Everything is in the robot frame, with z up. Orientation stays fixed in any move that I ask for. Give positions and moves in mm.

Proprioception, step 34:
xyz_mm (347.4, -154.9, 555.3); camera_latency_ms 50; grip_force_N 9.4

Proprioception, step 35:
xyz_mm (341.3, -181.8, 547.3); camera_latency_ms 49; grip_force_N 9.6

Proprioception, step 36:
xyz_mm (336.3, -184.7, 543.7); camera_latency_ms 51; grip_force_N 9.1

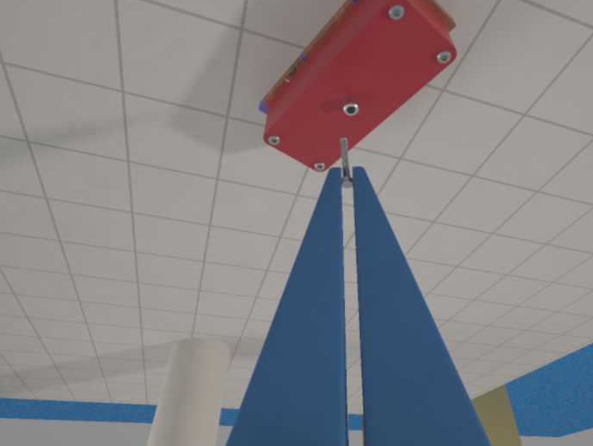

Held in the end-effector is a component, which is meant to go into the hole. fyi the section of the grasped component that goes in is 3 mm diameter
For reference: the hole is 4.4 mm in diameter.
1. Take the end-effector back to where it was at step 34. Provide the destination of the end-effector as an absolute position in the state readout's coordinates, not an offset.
(347.4, -154.9, 555.3)
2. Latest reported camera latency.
51 ms
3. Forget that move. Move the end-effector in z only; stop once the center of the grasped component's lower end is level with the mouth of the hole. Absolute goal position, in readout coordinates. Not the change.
(336.3, -184.7, 528.5)
